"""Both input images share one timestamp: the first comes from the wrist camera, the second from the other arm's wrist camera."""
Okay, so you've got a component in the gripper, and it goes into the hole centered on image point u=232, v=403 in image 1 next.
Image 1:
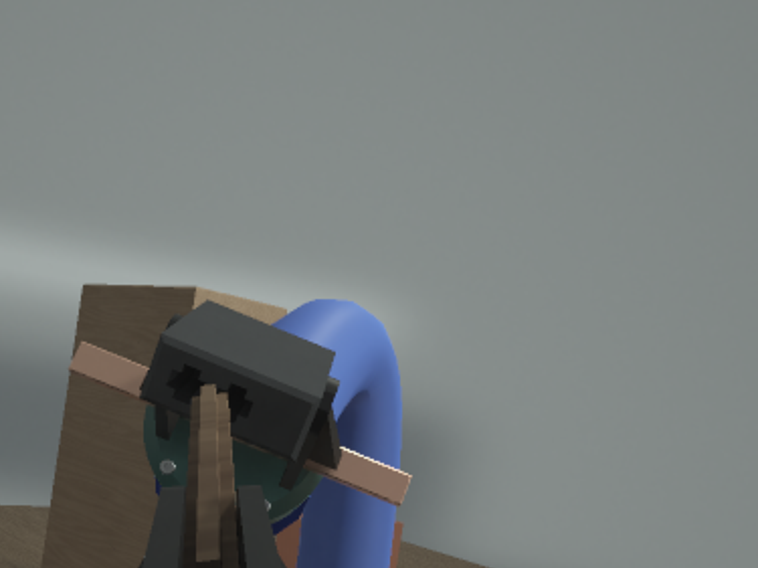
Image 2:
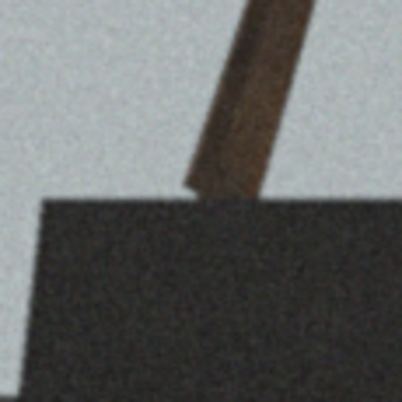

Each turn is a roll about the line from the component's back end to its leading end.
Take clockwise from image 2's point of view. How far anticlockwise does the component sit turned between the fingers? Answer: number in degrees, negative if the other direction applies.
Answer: -7
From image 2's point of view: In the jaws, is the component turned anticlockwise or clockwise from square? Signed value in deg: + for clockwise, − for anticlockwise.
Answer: 7
